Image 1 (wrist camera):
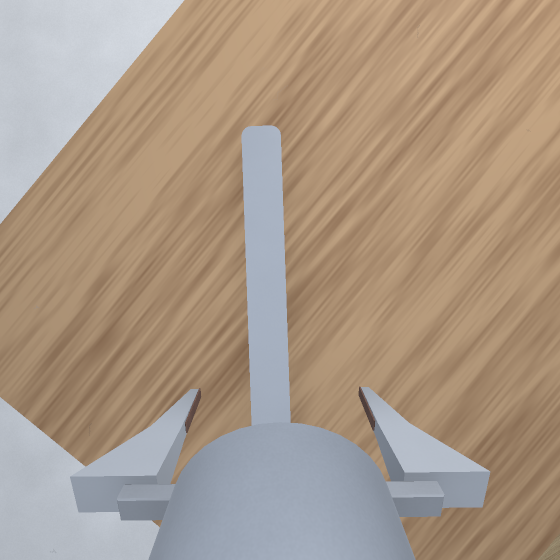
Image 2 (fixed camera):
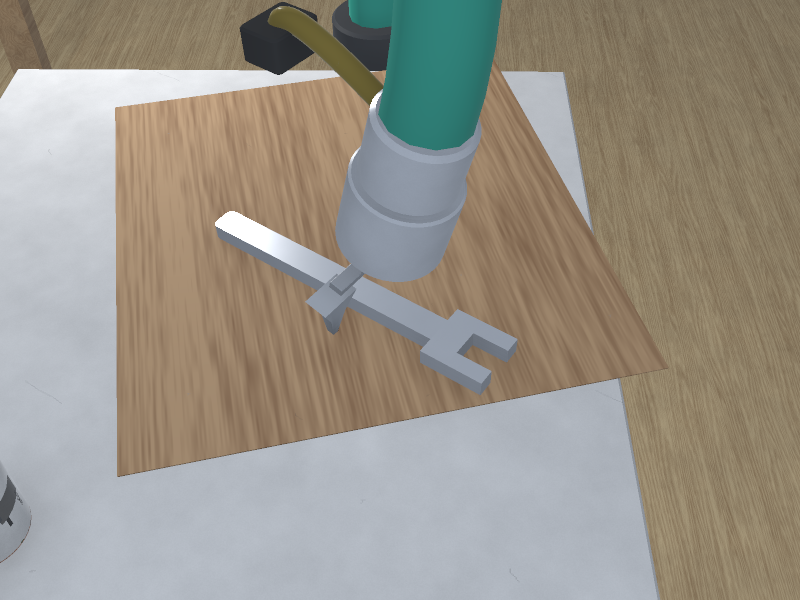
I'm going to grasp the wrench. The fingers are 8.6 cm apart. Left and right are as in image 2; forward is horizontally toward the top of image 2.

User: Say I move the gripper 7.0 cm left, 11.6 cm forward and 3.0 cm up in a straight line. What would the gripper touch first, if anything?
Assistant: Nothing
